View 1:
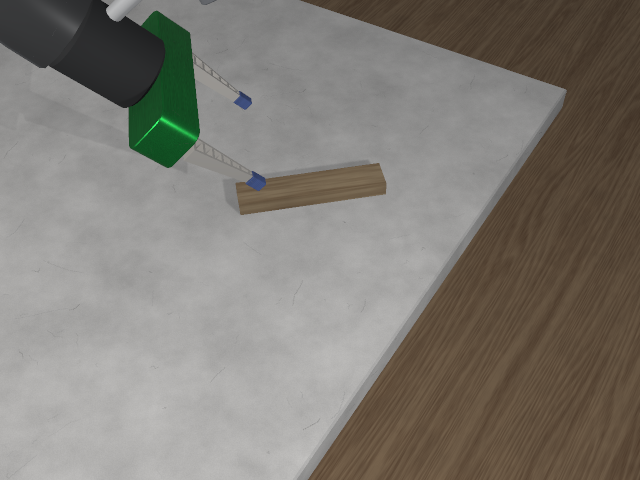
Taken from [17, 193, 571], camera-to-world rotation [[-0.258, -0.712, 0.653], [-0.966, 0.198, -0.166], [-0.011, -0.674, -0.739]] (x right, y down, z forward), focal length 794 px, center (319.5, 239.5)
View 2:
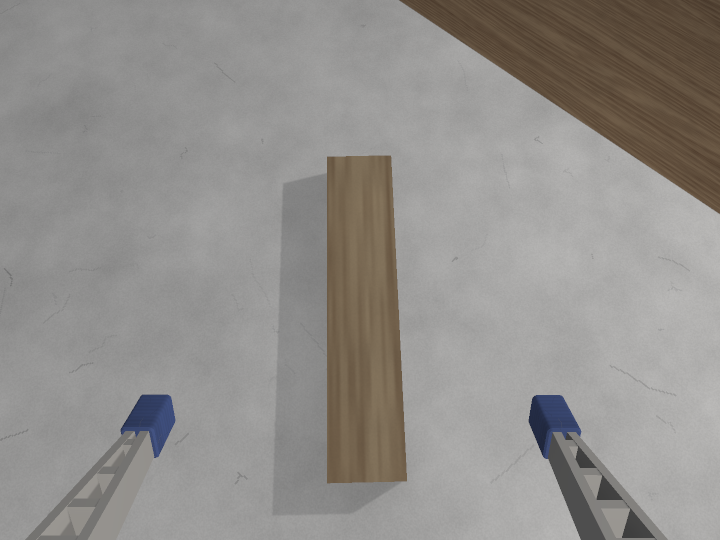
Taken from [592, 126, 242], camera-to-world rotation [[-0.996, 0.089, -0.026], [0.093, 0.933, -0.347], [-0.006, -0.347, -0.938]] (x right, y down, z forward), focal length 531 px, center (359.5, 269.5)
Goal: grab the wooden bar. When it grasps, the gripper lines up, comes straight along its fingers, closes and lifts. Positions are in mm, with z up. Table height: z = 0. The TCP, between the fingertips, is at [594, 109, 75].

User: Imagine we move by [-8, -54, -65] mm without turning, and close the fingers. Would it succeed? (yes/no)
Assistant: yes
